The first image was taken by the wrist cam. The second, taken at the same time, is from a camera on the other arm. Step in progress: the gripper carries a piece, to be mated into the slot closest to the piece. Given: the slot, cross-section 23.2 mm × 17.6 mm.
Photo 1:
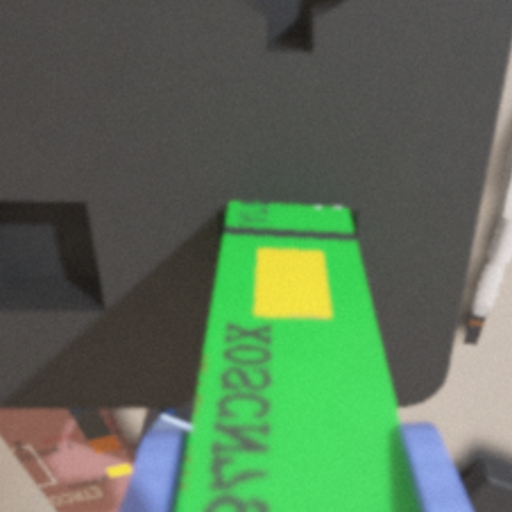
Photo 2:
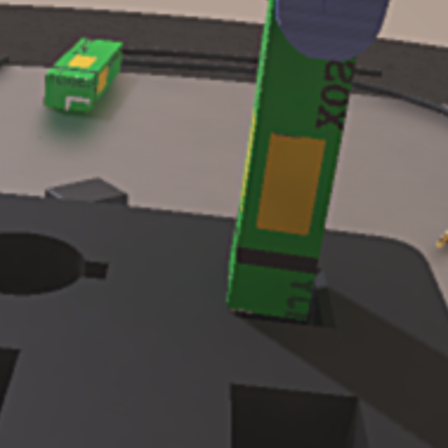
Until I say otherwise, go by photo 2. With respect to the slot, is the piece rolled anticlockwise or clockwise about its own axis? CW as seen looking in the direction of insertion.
clockwise
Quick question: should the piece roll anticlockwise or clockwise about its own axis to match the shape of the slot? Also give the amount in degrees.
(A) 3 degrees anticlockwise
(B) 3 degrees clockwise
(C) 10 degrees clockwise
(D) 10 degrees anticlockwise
A
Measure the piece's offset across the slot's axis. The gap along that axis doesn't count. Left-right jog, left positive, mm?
-3 mm
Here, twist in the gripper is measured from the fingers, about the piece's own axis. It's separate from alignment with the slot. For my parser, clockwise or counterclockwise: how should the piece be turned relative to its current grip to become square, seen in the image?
counterclockwise
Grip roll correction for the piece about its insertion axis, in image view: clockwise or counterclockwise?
counterclockwise
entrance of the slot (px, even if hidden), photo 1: (287, 260)
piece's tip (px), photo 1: (286, 245)
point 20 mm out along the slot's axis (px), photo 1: (288, 313)
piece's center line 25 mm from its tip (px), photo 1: (288, 312)
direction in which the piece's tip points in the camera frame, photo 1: [-0.02, -0.55, 0.83]
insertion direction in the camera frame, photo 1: [-0.02, -0.55, 0.83]
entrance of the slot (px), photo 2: (281, 291)
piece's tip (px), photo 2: (266, 289)
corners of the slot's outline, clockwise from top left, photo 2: (241, 262), (315, 271), (326, 322), (244, 313)
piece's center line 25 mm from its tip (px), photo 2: (284, 184)
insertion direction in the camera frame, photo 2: [-0.08, 0.85, 0.51]
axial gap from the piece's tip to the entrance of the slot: 0 mm
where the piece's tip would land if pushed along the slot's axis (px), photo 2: (266, 290)
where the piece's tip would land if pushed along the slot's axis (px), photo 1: (286, 244)
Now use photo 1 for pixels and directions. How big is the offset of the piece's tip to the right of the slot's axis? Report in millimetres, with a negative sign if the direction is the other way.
0
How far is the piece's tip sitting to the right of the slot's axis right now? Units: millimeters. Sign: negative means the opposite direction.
0
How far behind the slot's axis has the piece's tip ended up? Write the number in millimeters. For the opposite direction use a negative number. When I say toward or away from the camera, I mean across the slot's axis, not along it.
-3
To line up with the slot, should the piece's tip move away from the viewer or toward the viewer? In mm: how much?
3 mm away
